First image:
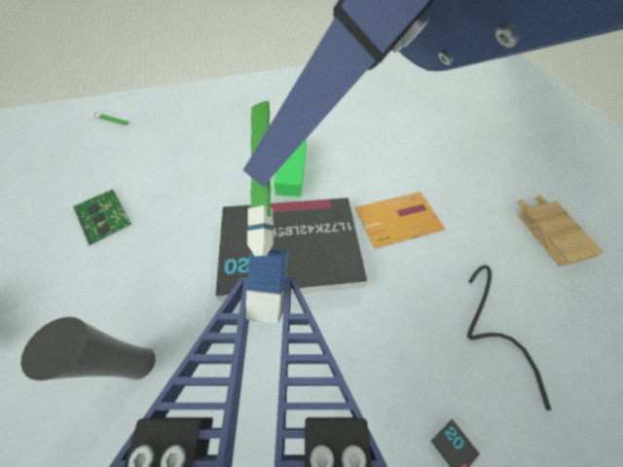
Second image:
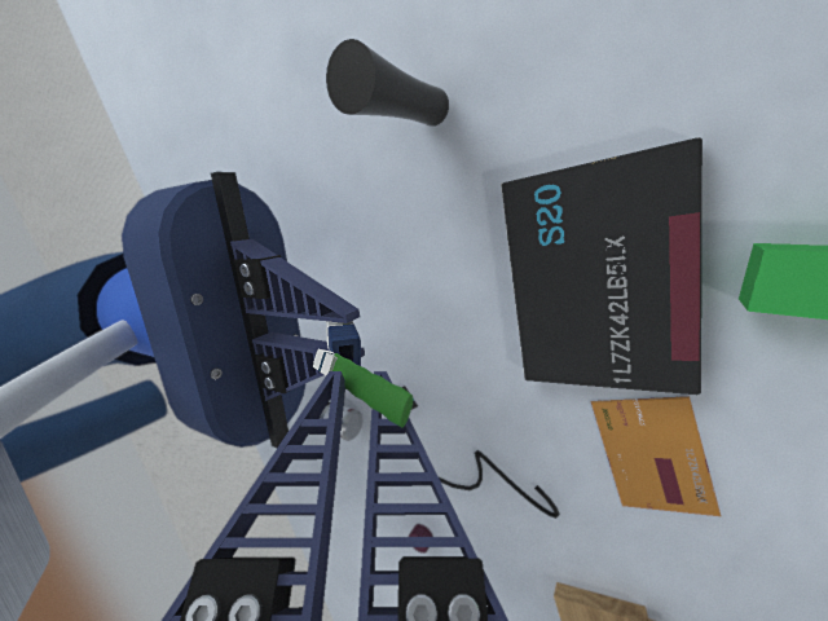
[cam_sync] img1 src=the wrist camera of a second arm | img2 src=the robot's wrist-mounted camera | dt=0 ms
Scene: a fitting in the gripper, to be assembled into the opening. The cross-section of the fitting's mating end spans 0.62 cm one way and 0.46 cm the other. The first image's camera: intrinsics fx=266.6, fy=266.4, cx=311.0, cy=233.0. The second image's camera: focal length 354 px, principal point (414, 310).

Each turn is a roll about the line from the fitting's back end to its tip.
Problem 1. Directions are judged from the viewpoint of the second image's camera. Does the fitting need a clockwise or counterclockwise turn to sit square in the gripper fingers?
Counterclockwise
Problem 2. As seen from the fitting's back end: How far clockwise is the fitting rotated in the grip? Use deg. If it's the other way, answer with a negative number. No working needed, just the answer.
22
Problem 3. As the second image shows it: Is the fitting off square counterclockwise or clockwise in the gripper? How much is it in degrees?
22 degrees clockwise
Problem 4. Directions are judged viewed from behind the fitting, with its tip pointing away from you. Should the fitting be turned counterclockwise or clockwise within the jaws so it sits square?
Counterclockwise
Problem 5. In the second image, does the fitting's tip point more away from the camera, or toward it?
Away
